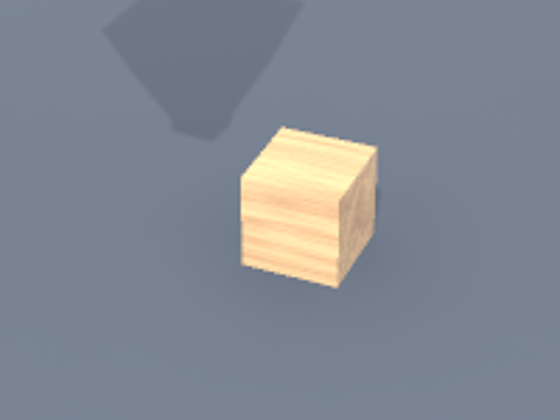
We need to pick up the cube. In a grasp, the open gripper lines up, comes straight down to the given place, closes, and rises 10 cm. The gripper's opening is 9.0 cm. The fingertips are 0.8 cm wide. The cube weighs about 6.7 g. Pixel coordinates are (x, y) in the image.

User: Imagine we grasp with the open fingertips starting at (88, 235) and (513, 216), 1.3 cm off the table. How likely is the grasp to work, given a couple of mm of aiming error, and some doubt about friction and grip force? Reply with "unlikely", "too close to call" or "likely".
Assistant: too close to call
